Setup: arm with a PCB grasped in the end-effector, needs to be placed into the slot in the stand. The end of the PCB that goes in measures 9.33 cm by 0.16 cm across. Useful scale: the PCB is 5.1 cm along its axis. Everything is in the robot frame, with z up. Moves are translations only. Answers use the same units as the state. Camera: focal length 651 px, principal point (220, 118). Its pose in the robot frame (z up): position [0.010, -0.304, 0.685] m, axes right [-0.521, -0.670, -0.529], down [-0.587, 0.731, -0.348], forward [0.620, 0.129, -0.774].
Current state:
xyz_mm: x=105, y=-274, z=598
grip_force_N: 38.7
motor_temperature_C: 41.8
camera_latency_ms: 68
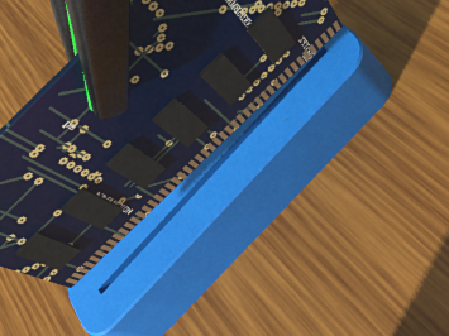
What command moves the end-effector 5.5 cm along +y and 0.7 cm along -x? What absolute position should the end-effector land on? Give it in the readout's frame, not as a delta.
x=98, y=-219, z=598

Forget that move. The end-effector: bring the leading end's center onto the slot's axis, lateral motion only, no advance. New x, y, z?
x=113, y=-268, z=598
